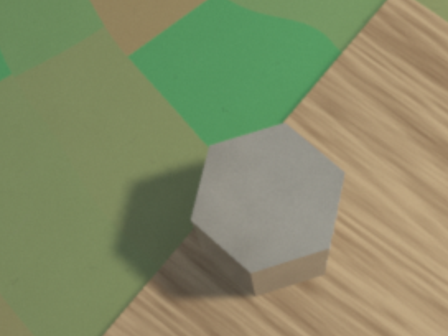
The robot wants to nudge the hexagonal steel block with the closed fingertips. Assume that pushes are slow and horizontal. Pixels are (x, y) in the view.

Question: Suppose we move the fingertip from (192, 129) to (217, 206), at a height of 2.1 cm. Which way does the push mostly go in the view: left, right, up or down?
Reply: down

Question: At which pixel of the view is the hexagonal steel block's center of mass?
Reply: (269, 213)

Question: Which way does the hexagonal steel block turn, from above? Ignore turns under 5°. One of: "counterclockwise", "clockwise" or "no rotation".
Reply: counterclockwise
